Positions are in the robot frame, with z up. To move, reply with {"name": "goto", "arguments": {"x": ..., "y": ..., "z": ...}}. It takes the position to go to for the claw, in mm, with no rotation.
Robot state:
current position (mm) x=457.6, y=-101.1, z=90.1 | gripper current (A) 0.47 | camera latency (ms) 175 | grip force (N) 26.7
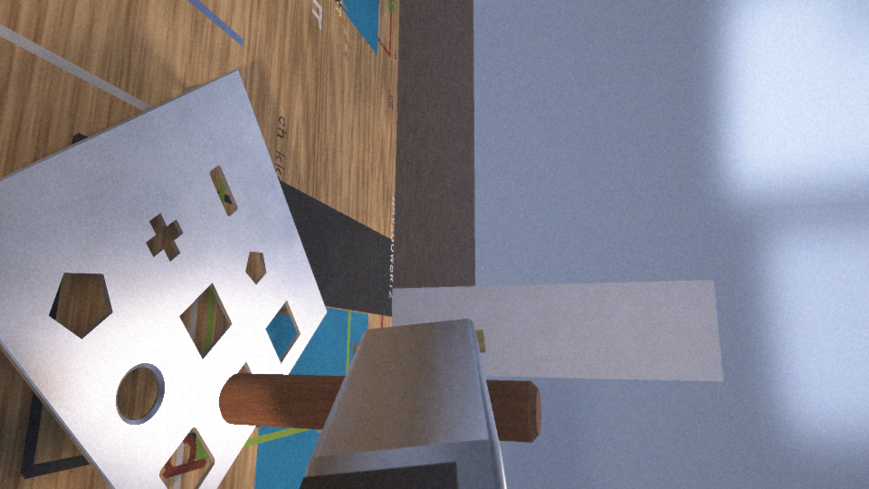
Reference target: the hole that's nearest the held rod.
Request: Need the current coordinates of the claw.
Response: x=457.6, y=-101.1, z=90.1

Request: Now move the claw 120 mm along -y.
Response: {"name": "goto", "arguments": {"x": 457.6, "y": -221.1, "z": 90.1}}

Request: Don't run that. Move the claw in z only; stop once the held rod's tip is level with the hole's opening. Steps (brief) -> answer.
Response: Now at x=457.6, y=-101.1, z=90.1
Move by x=0.0, y=0.0, z=-34.8
x: 457.6 + 0.0 = 457.6
y: -101.1 + 0.0 = -101.1
z: 90.1 - 34.8 = 55.3
Final answer: {"name": "goto", "arguments": {"x": 457.6, "y": -101.1, "z": 55.3}}

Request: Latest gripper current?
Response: 0.47 A
